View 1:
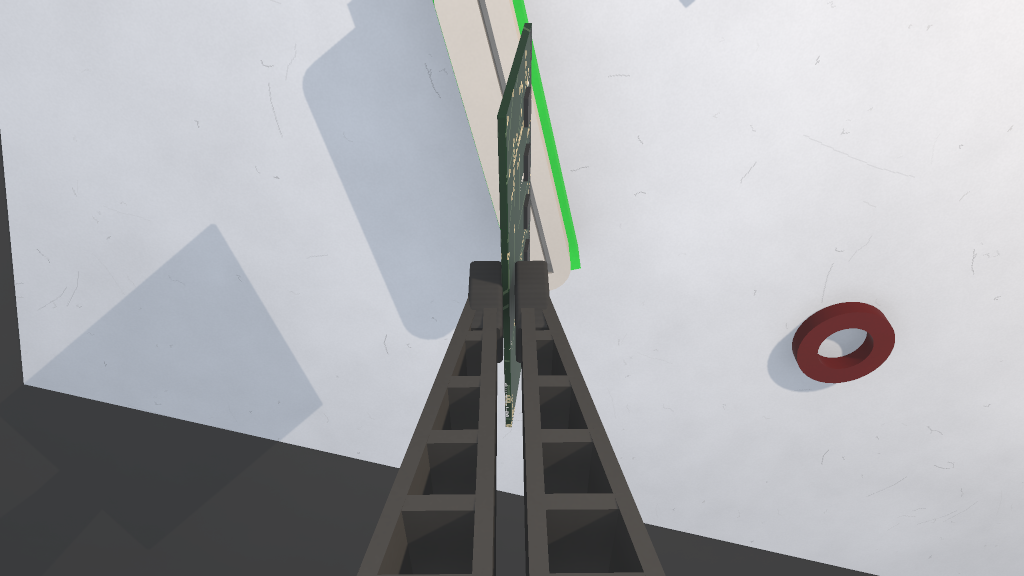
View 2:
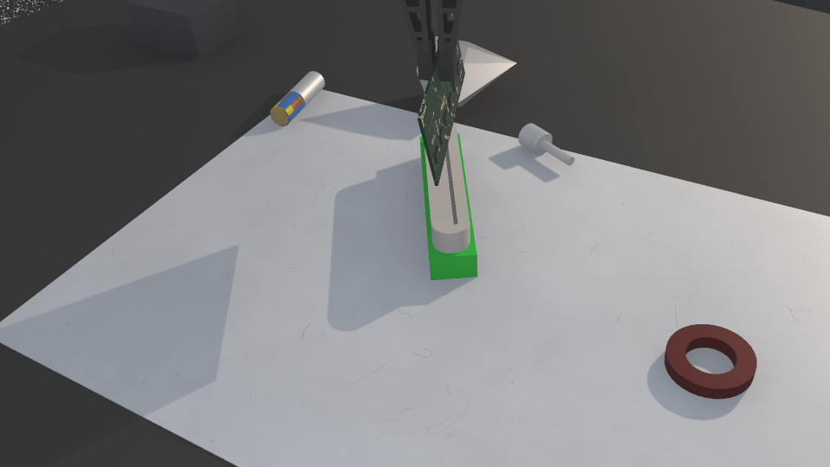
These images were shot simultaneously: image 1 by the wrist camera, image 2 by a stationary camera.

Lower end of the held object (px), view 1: (527, 195)
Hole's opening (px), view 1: (519, 149)
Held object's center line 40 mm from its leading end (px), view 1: (506, 302)
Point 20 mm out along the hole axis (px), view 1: (519, 181)
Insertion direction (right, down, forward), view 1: [0.01, -0.60, 0.80]
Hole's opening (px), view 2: (449, 170)
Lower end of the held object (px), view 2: (451, 125)
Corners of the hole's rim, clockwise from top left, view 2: (442, 127), (445, 126), (457, 221), (453, 221)
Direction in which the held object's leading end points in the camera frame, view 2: [0.21, 0.70, 0.68]
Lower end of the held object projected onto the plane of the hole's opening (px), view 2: (453, 170)
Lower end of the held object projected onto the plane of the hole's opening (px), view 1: (526, 148)

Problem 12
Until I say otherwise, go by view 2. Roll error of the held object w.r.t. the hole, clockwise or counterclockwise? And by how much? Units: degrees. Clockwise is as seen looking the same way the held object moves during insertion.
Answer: Clockwise, 13.5°

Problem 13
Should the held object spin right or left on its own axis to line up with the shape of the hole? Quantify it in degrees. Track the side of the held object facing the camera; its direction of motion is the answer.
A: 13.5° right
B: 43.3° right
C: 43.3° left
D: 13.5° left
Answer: A

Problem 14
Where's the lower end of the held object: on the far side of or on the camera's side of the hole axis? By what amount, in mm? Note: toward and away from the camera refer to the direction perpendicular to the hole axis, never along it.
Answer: Camera's side, 0.3 mm

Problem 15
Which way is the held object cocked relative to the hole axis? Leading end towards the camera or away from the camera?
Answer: Away

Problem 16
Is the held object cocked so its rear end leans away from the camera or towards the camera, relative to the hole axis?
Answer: Towards

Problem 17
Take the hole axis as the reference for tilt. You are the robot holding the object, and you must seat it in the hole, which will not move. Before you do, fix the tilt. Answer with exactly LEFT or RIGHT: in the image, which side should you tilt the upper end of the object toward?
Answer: RIGHT

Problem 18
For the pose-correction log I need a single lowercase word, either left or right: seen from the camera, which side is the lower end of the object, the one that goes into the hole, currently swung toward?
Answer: right

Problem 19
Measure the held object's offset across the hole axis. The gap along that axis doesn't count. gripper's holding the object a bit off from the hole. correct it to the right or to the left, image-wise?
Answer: to the left

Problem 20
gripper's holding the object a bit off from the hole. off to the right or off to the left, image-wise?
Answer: to the right

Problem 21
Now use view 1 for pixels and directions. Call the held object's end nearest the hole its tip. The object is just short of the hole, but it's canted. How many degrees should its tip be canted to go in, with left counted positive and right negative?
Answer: +7.5°
